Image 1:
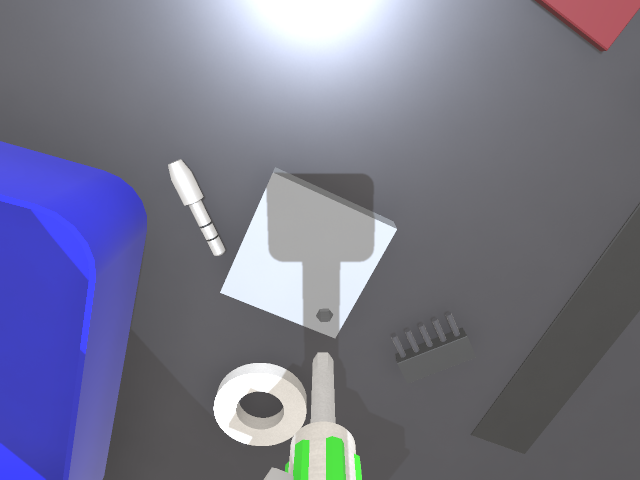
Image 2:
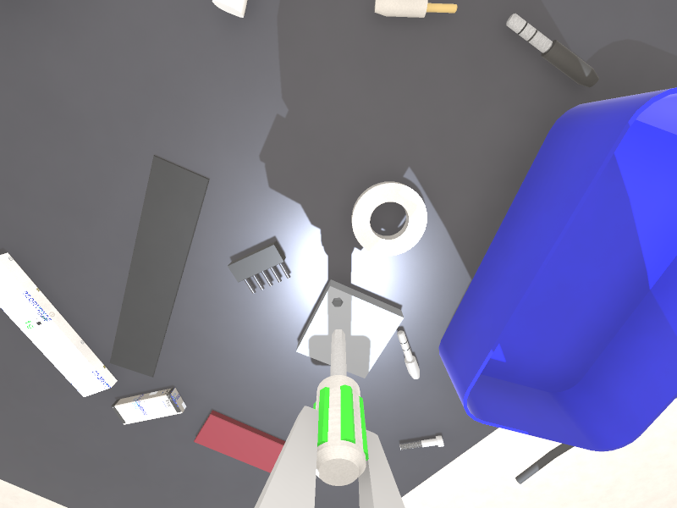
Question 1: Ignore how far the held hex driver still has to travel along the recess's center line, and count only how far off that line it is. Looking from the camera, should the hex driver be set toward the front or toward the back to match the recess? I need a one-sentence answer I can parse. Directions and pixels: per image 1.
It should be set toward the back.

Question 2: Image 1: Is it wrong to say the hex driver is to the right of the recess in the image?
Yes

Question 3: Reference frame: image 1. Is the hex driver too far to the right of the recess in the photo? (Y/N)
N

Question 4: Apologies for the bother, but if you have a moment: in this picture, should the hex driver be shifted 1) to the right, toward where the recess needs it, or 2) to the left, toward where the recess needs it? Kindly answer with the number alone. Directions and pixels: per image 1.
1
